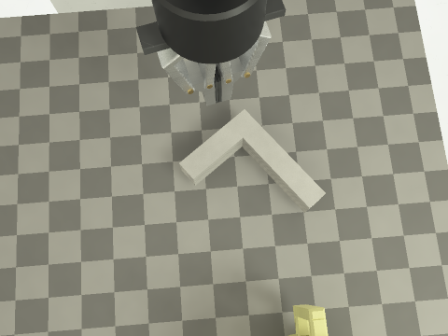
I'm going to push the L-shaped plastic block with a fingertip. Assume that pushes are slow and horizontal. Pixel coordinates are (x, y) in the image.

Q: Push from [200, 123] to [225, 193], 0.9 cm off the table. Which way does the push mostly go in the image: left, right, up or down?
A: down

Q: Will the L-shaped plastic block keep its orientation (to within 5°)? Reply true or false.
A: false
